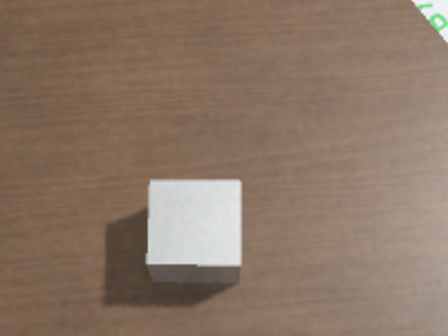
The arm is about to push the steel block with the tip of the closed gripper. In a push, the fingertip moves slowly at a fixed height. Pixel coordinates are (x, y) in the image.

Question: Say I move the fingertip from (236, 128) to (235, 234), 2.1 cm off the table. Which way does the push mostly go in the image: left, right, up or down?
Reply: down

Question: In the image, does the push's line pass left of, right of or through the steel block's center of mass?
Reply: Right of it

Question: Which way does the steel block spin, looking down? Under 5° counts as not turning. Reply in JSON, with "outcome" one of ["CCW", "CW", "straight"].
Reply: {"outcome": "CW"}
